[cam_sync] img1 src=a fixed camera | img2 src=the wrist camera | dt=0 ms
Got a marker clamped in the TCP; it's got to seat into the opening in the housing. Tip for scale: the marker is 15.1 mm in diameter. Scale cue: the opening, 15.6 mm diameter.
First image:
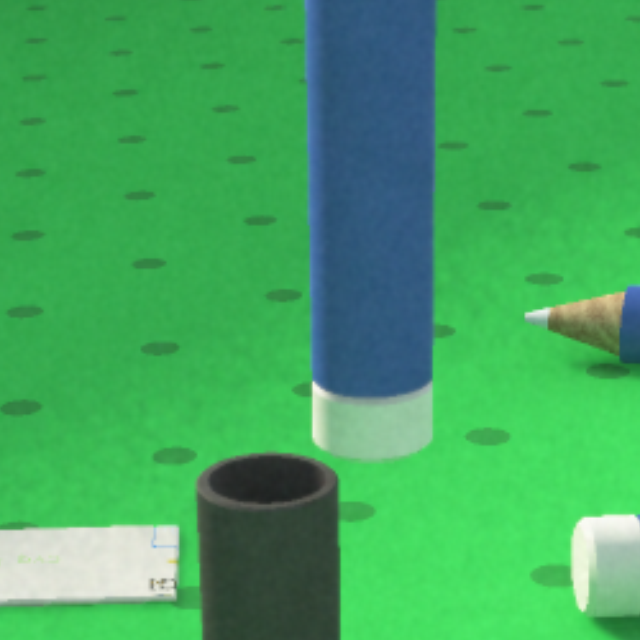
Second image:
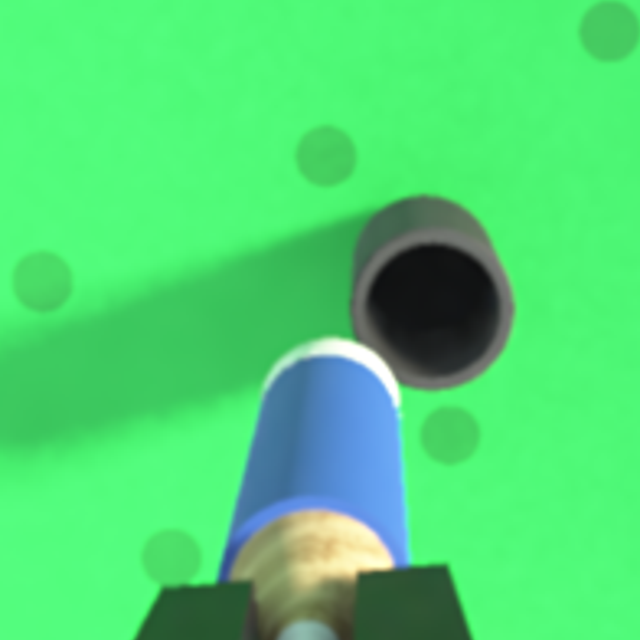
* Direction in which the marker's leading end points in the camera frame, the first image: [0.07, 0.91, 0.42]

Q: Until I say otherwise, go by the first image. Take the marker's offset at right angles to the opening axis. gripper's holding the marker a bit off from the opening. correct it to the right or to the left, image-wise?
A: to the left

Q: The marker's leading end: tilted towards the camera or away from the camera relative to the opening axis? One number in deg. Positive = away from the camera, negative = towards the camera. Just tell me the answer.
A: 0
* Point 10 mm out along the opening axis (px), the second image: (435, 324)
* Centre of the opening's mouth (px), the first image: (267, 479)
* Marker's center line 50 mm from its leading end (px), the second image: (319, 521)
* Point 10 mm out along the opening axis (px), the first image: (265, 409)
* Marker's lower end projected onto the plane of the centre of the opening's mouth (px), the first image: (372, 496)
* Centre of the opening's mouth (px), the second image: (432, 310)

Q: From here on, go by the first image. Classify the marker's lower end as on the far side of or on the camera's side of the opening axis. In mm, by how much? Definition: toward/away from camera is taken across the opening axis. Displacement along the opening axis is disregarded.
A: Camera's side, 6 mm
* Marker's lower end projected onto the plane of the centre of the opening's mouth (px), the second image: (331, 392)
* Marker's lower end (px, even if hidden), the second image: (330, 405)
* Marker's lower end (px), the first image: (372, 442)

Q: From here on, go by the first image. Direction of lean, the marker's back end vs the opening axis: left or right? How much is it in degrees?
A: 0°

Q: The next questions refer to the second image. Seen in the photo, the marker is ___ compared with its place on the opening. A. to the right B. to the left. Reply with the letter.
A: B
